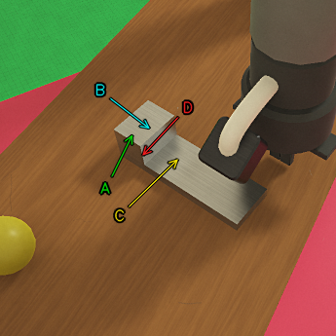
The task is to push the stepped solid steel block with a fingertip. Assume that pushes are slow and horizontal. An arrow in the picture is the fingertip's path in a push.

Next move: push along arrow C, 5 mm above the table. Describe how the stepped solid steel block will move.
It slides along with almost no turn.
